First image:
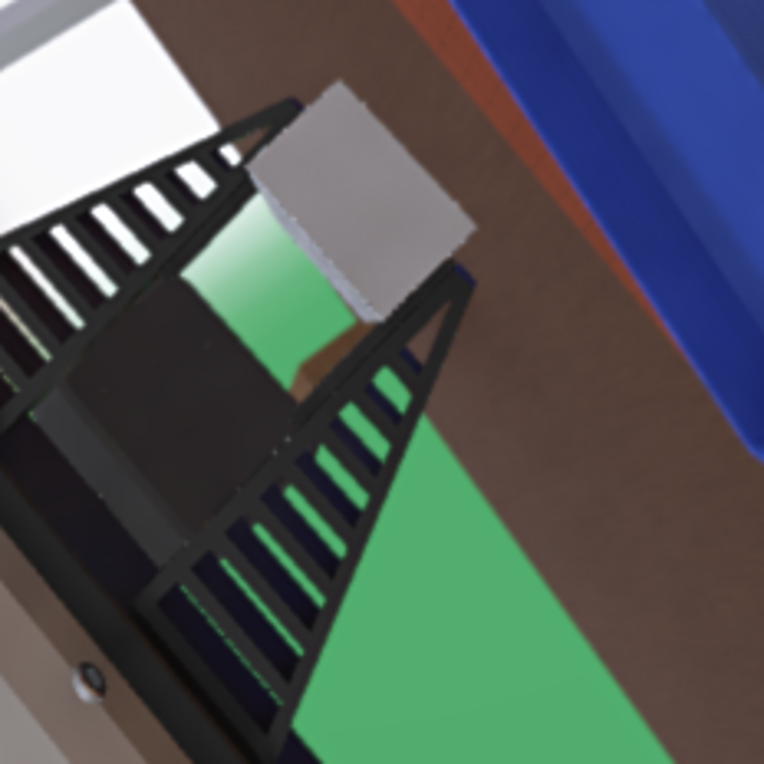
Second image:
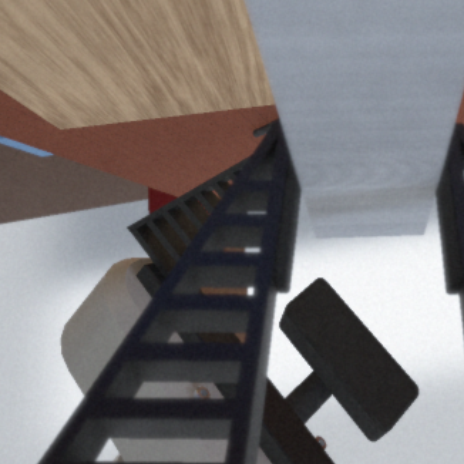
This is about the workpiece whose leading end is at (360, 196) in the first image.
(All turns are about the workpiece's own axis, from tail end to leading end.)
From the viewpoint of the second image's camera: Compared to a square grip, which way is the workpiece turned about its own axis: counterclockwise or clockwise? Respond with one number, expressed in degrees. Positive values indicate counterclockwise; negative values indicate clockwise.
2

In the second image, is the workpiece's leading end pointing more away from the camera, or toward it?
Away

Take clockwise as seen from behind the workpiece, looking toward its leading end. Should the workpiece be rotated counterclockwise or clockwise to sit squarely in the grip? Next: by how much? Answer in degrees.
Clockwise, 2°

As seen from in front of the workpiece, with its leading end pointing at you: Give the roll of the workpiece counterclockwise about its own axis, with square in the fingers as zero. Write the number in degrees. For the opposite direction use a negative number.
-2
